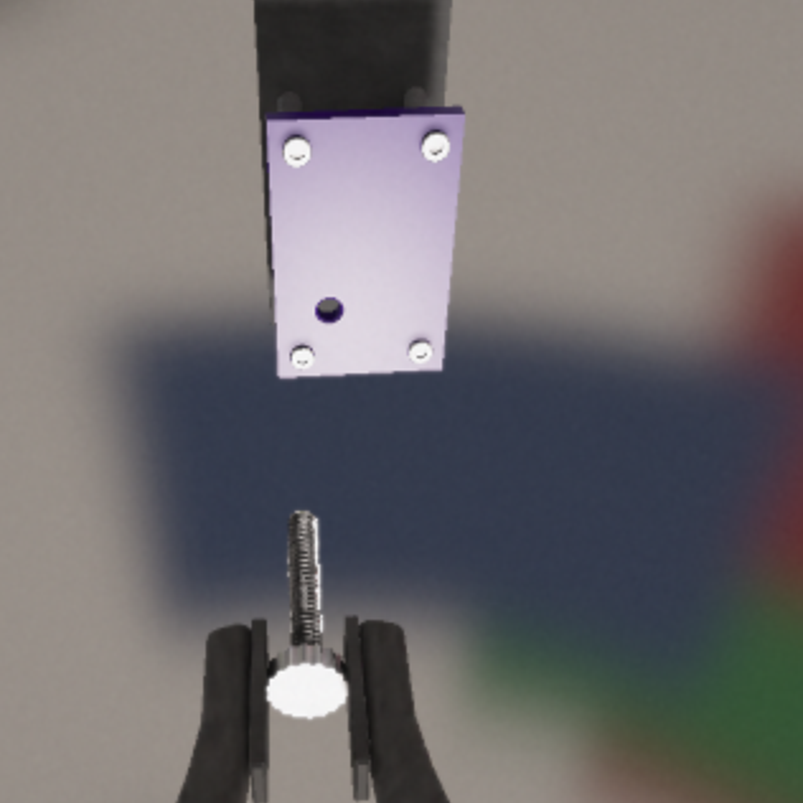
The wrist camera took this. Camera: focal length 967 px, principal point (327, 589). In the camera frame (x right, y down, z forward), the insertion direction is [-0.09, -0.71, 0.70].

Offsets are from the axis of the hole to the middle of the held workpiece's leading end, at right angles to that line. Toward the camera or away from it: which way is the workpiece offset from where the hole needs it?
Away
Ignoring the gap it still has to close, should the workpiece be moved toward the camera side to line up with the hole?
Yes
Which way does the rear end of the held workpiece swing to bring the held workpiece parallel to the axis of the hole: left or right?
Right
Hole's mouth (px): (329, 310)
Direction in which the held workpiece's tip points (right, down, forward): [-0.04, -0.69, 0.72]
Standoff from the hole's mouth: 6.48 cm
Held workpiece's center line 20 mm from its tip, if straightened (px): (310, 603)
